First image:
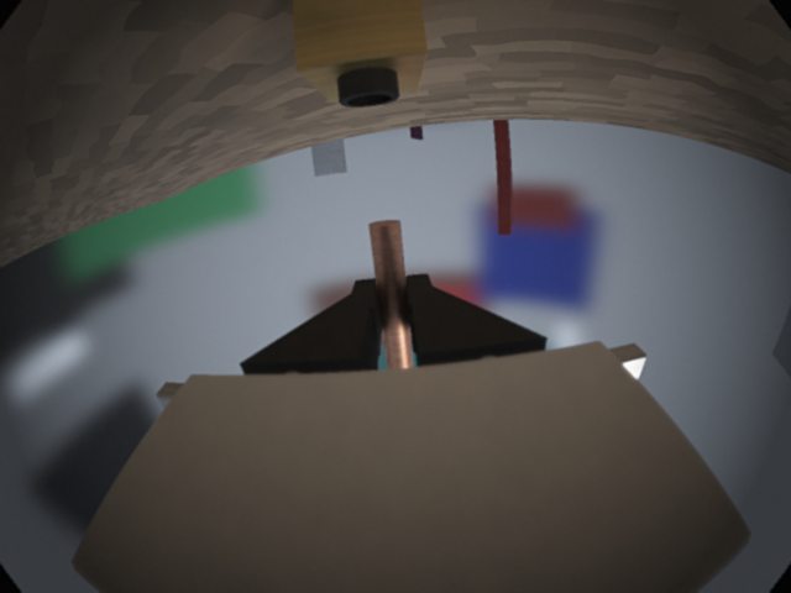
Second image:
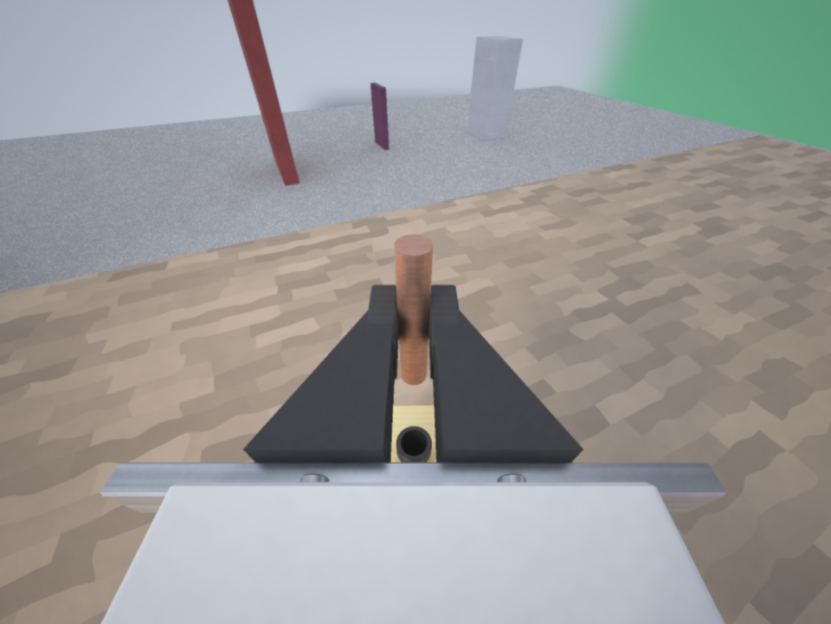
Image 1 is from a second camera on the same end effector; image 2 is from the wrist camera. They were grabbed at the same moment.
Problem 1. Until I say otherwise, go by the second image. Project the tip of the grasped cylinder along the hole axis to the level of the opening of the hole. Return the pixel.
(413, 419)
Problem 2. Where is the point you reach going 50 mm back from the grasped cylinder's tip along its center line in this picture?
(413, 261)
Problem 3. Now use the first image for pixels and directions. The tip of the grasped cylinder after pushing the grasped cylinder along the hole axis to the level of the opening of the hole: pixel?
(372, 109)
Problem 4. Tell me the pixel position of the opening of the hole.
(369, 100)
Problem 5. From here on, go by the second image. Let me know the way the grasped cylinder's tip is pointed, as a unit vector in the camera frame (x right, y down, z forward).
[0.00, 0.70, 0.71]
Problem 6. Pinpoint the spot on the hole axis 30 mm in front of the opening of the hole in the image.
(413, 406)
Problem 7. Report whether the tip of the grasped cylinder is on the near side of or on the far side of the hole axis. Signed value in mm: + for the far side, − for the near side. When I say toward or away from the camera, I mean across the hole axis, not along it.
+10.7
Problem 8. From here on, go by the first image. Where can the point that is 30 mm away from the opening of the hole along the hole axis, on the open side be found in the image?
(381, 212)
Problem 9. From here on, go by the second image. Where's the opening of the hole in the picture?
(413, 442)
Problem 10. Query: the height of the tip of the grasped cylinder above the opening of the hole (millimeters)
34.7 mm
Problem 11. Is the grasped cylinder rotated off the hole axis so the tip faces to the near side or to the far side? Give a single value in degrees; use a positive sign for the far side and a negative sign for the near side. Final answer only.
0
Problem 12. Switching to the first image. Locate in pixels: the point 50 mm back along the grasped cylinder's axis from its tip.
(399, 360)
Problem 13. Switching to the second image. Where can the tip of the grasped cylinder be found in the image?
(413, 374)
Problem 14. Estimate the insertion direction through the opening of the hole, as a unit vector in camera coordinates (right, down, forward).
[0.00, 0.70, 0.71]
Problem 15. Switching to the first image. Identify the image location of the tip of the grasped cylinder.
(384, 222)
